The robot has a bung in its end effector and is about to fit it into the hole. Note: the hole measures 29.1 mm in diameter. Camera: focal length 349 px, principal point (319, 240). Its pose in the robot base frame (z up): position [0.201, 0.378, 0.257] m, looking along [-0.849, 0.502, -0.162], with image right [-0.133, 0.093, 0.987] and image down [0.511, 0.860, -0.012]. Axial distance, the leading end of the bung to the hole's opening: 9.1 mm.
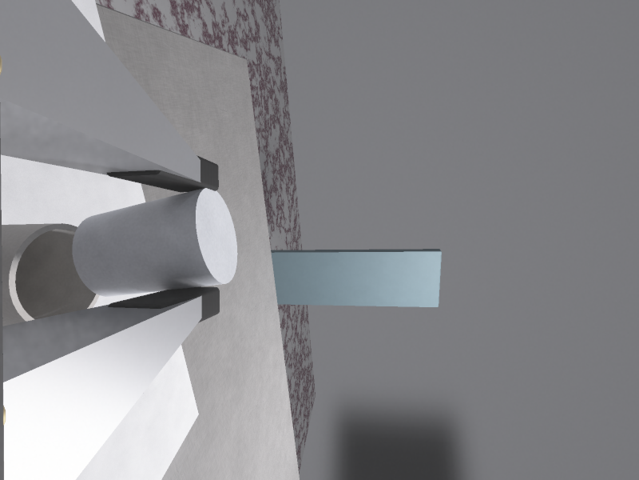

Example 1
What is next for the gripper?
Tilt the bung's rear end 9 deg down in the image and 2 deg toward the camera, pivoting on its leading end. Move the bung 6.4 mm down in the image and 6.2 mm toward the camera. Then guide it straight in.
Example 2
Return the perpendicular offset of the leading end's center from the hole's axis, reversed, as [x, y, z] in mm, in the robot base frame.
[8.7, 1.8, 0.0]
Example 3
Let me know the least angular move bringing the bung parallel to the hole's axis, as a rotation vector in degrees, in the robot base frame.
[-6, 7, 0]
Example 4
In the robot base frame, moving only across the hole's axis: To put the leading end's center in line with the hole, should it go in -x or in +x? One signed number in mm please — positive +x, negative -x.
8.7
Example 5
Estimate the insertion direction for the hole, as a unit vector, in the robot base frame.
[0.00, 0.00, -1.00]
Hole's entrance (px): (63, 276)
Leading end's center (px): (106, 255)
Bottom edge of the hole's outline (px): (61, 324)
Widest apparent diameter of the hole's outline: 97 px
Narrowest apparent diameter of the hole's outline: 83 px
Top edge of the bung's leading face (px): (101, 215)
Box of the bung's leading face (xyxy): [72, 215, 132, 296]
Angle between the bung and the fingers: 94 deg
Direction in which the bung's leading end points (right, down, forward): [-0.98, 0.17, 0.11]
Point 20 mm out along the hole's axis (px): (121, 276)
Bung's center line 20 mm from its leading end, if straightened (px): (162, 255)
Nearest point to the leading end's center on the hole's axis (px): (89, 276)
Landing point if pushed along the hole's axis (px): (81, 255)
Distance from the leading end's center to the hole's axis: 8.9 mm
